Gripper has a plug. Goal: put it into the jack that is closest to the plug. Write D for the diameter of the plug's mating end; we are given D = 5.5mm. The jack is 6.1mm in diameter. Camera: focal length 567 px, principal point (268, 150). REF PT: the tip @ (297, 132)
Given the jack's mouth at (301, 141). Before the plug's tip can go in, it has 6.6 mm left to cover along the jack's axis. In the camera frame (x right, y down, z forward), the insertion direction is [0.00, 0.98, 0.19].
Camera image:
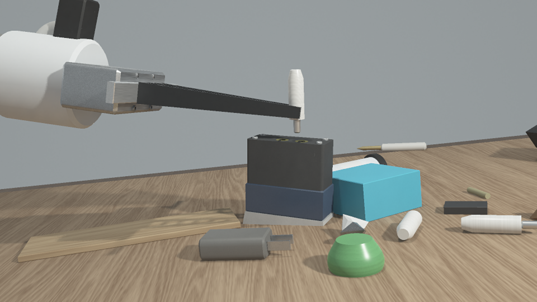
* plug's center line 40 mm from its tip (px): (295, 81)
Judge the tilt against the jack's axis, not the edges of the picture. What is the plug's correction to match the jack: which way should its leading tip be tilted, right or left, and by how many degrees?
Left, 2 degrees
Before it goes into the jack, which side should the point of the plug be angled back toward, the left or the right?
It should be angled back toward the left.
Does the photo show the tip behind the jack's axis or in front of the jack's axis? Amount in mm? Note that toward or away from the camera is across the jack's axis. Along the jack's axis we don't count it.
Can't tell exactly from this view: probably between 14.0 mm in front and 5.0 mm behind. I'd look again from closer, or from another side.
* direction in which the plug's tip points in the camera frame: [0.04, 0.98, 0.20]
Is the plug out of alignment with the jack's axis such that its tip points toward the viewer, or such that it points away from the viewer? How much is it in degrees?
away, 1°
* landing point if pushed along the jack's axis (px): (297, 141)
